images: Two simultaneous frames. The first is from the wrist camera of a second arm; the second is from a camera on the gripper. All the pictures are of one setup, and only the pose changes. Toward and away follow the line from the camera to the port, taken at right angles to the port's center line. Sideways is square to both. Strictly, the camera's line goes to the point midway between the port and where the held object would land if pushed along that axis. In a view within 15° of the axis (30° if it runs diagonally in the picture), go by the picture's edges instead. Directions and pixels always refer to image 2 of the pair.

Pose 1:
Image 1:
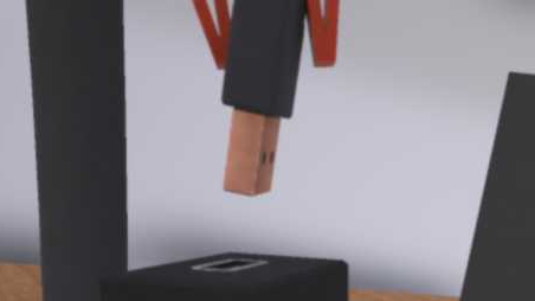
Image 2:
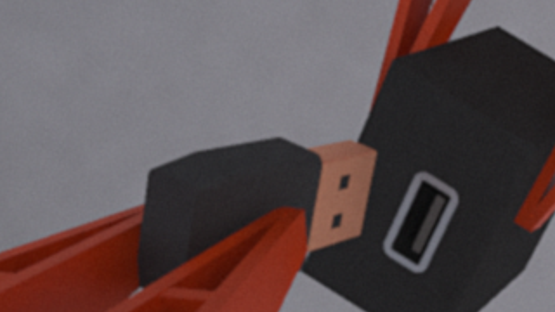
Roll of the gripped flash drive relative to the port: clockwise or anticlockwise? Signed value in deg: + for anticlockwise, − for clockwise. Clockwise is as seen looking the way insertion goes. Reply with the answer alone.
+13.1

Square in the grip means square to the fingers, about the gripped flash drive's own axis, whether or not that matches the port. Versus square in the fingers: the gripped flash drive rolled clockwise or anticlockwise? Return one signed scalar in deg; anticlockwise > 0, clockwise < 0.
-13.7

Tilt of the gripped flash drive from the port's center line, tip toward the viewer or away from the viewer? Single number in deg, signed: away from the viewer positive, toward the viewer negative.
-5.0

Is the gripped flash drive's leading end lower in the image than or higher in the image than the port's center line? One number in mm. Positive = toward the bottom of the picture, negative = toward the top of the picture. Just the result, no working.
-9
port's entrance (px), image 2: (420, 223)

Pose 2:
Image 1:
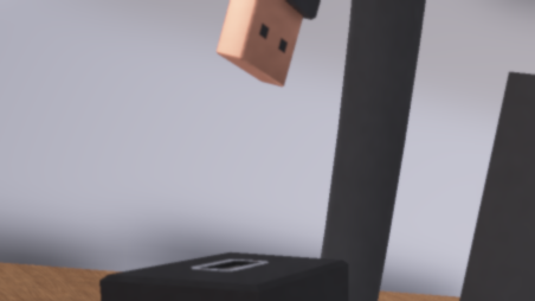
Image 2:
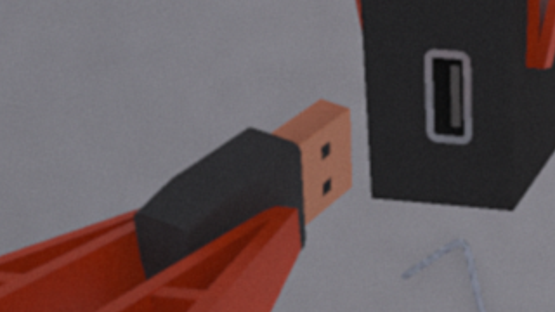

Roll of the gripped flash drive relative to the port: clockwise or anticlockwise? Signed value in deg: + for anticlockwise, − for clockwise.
-8.5

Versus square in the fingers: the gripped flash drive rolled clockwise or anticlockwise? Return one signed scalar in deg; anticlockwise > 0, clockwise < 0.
-7.9

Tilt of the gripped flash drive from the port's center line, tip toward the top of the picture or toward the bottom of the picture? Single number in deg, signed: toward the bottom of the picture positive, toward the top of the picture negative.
-9.8

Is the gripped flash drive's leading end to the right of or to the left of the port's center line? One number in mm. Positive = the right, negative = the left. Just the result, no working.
-5
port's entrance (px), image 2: (448, 97)

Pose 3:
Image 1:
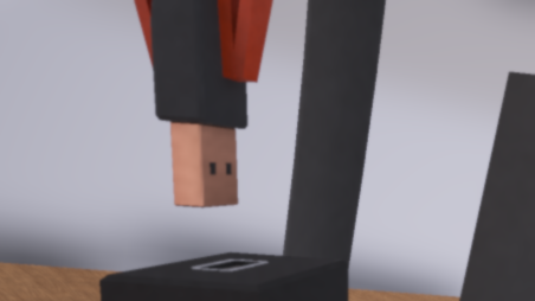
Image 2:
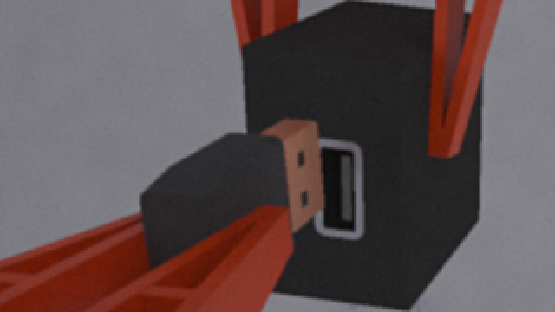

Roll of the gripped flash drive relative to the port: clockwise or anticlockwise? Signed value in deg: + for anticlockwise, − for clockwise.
+2.9

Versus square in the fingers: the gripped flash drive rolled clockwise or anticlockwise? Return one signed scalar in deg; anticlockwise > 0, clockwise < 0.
+0.1

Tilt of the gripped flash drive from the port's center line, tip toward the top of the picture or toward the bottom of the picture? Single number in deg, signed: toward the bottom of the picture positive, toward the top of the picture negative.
+0.2
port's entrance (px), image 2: (338, 189)

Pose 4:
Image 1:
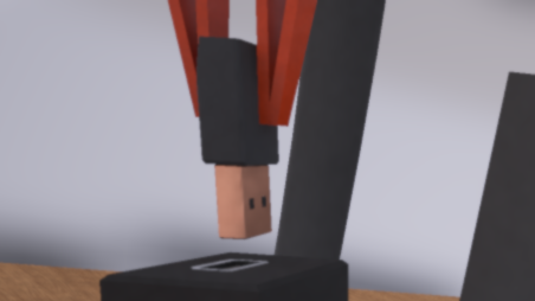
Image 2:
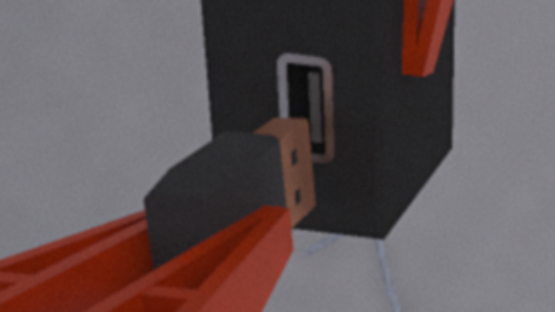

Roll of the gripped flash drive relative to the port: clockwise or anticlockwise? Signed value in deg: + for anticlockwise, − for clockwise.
+3.5

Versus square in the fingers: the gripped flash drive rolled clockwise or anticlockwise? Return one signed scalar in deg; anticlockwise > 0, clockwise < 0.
+0.1

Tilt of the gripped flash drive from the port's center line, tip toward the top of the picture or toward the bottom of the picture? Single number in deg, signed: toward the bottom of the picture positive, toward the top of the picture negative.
+2.1
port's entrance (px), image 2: (306, 109)

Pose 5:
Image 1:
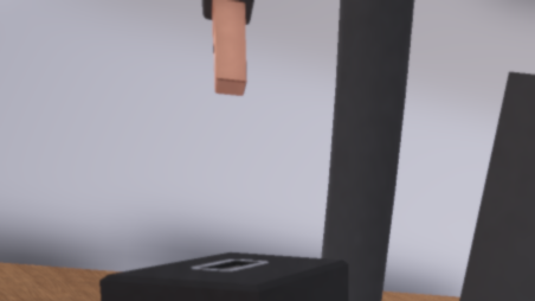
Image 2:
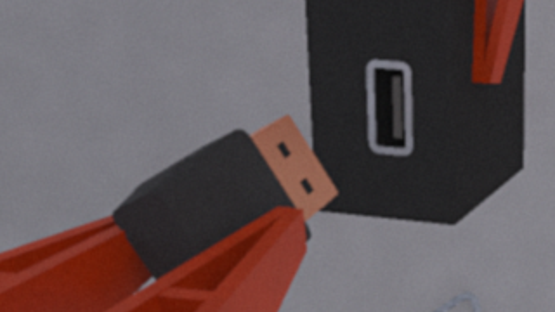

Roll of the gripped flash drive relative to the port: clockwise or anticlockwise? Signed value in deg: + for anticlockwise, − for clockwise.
+28.8

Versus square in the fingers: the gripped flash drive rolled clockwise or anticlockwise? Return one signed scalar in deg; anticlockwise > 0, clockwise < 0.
+28.9

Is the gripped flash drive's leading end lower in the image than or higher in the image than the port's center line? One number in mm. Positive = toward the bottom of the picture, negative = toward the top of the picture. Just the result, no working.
+1
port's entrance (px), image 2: (389, 108)
